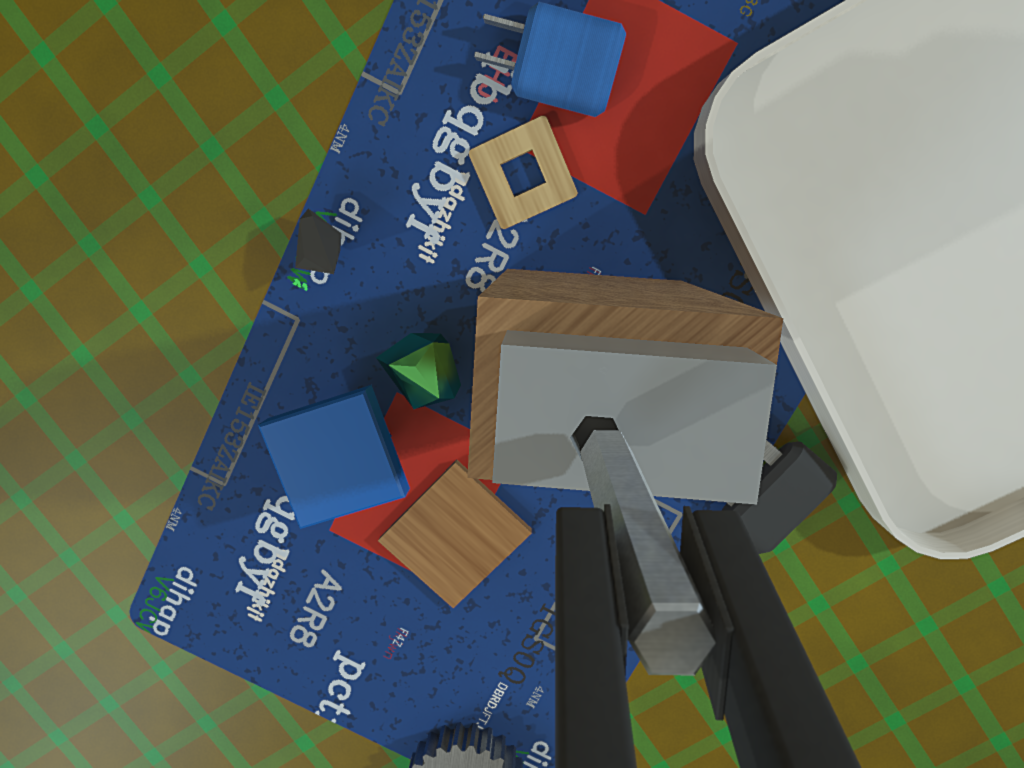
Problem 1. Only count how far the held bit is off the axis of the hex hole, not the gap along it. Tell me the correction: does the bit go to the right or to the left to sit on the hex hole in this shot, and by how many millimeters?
To the left, 1.1 millimeters

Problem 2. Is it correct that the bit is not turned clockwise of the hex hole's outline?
Yes

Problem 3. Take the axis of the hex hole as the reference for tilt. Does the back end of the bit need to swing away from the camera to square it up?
No

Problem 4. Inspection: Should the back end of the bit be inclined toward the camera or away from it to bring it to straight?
The back end should be inclined 1.9° toward the camera.

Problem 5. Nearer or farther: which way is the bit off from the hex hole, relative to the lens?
Farther

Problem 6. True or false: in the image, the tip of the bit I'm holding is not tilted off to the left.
False
